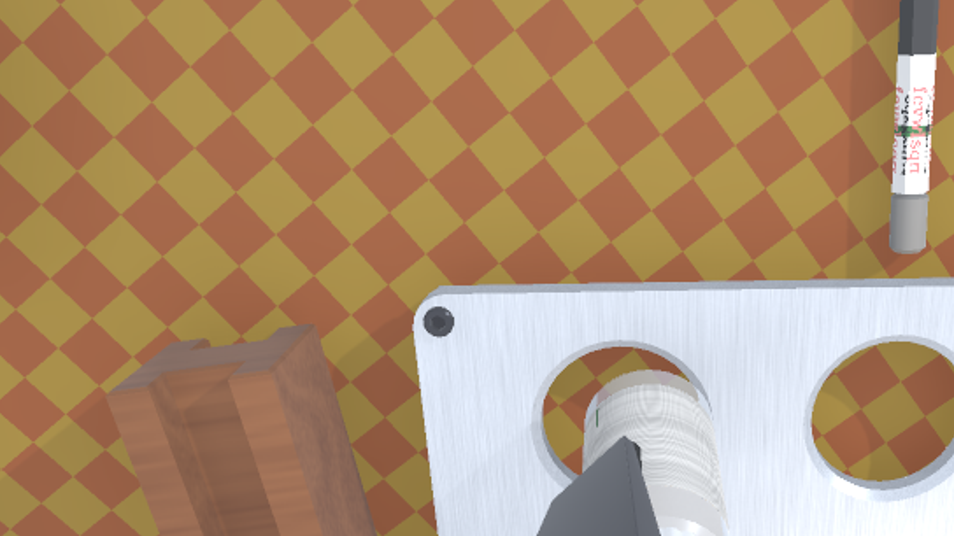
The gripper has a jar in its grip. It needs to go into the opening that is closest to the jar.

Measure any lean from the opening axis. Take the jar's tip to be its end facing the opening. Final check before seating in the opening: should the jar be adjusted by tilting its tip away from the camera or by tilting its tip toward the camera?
It should be adjusted by tilting its tip 8.9° away from the camera.

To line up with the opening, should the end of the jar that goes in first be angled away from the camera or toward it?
away

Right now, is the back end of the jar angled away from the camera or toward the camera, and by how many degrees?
Away from the camera, 8.9 degrees

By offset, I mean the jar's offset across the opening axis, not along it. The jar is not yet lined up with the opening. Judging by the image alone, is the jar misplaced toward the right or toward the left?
Toward the right

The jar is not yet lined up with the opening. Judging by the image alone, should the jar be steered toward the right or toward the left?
Toward the left

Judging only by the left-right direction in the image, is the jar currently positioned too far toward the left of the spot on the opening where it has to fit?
No

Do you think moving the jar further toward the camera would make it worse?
Yes

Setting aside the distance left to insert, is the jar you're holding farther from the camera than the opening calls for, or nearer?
Nearer
